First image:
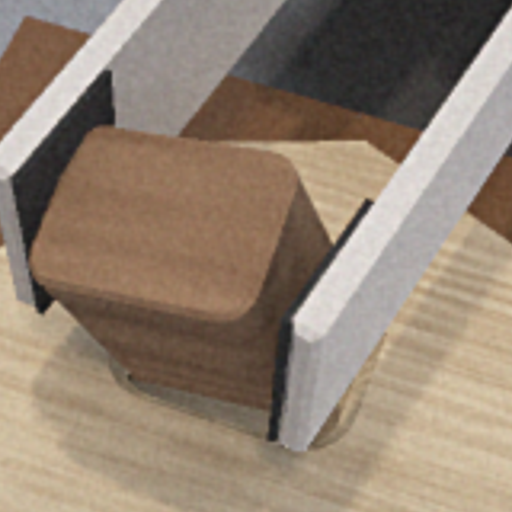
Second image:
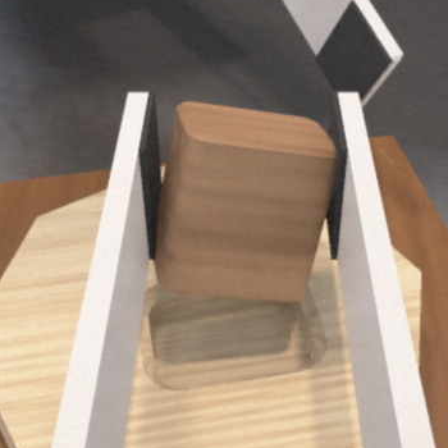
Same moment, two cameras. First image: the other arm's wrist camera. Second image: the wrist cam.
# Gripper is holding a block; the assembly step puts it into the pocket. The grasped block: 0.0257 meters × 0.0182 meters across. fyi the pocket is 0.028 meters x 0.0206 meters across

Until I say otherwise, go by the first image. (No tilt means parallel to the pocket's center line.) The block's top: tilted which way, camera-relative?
Toward the camera.

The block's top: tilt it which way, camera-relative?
Away from the camera.

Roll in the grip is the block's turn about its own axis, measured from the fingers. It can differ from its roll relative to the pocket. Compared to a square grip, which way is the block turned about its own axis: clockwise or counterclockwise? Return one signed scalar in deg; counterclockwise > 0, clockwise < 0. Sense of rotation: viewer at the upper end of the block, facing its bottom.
12

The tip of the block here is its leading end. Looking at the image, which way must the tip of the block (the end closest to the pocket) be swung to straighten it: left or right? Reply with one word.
left

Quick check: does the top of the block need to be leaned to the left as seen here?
No.

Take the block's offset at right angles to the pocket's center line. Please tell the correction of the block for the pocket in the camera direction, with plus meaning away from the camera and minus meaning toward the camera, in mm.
+4 mm

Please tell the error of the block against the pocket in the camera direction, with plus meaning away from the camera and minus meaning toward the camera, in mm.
-4 mm

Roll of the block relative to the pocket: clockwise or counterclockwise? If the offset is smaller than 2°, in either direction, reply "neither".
neither

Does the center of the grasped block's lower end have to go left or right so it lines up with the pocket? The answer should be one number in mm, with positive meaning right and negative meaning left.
1

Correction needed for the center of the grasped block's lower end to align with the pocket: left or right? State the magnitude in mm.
Right, 1 mm
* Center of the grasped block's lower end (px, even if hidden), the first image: (238, 328)
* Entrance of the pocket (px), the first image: (247, 343)
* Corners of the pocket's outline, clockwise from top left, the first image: (171, 248), (378, 313), (328, 445), (111, 374)
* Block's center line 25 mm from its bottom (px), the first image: (164, 228)
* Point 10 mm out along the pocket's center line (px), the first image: (250, 295)
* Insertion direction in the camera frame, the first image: [-0.02, 0.42, 0.91]
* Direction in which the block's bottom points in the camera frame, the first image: [0.32, 0.25, 0.91]
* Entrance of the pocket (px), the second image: (230, 323)
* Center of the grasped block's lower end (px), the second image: (225, 272)
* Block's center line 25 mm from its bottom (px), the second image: (255, 139)
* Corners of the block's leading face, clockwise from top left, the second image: (151, 243), (279, 254), (304, 303), (162, 293)
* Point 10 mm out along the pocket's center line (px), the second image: (229, 285)
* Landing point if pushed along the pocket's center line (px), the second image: (226, 306)
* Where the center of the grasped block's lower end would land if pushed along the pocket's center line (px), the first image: (235, 369)

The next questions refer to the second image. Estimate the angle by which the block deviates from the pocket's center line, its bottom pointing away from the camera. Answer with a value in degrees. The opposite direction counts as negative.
-18

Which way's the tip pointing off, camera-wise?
Toward the camera.
